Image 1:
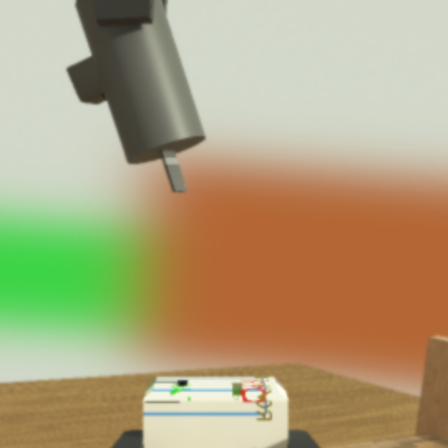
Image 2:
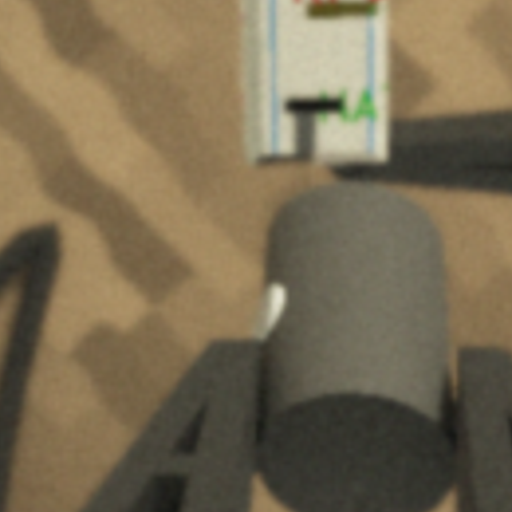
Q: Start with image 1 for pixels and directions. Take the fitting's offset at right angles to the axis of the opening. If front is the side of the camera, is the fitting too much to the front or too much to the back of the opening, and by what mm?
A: Too much to the front, 2 mm.

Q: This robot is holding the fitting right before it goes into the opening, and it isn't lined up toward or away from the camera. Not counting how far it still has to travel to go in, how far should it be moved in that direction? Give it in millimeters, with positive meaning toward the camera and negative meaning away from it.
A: -2 mm

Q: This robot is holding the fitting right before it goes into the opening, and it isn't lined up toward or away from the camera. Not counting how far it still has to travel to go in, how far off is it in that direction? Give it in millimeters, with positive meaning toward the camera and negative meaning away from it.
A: +2 mm

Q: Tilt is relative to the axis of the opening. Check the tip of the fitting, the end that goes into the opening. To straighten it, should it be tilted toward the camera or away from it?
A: Away from it

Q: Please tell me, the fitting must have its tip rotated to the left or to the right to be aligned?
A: To the left.
